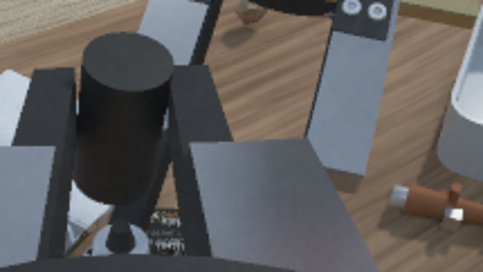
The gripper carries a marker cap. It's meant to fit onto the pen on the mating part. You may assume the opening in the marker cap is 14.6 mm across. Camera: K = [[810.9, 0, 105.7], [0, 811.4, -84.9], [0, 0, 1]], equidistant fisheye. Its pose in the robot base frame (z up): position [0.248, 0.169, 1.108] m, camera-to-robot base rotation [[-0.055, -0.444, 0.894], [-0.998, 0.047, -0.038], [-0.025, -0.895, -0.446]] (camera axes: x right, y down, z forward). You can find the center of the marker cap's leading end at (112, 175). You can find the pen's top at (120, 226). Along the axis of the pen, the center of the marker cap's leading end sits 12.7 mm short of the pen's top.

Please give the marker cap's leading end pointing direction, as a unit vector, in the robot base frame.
[0.06, 0.11, -0.99]

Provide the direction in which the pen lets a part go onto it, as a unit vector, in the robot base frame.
[0.00, 0.00, -1.00]

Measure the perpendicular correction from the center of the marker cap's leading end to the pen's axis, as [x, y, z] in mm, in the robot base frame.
[-3.7, -1.2, 0.0]

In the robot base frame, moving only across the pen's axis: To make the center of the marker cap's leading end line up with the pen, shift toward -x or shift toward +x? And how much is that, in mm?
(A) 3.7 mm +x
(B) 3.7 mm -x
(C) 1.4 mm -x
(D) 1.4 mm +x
B

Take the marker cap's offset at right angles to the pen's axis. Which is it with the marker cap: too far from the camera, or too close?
Too far from the camera, 3.6 mm.

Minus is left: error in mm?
-1.4 mm

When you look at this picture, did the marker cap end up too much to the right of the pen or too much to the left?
left

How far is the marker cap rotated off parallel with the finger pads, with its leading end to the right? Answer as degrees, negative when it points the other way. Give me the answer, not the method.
-6

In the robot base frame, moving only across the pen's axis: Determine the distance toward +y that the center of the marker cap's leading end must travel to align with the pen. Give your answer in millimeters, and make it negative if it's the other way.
-1.2

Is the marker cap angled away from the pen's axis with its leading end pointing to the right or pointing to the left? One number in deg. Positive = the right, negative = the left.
-6

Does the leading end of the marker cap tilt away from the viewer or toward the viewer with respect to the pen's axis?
away

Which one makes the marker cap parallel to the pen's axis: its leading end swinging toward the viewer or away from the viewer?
toward

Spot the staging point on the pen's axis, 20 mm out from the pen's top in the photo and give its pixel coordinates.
(119, 162)

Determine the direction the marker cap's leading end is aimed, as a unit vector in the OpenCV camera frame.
[-0.09, 0.87, 0.49]

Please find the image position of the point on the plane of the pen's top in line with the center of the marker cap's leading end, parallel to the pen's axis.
(113, 214)

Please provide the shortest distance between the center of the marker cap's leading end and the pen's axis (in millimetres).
3.9
